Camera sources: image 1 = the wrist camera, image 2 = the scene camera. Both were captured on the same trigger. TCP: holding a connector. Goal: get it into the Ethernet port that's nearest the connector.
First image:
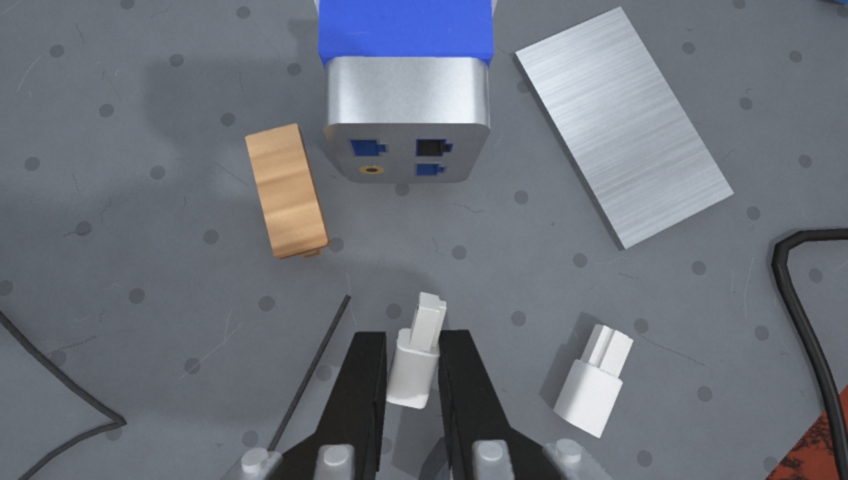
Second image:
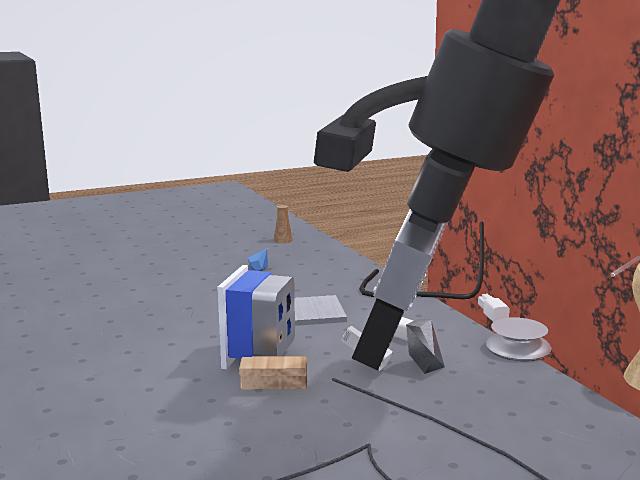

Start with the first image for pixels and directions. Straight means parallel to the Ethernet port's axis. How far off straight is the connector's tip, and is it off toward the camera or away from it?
25°, toward the camera
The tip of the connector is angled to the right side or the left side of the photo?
It is angled to the right side.
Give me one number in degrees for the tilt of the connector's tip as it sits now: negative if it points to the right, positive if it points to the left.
-14°
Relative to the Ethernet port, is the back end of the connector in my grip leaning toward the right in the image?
No
